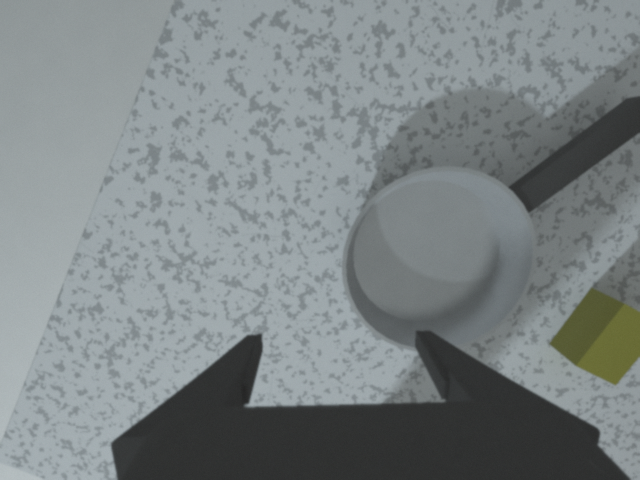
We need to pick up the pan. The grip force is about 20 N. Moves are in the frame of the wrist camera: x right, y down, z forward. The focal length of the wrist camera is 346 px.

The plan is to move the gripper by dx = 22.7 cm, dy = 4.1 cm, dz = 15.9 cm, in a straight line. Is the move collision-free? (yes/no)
no
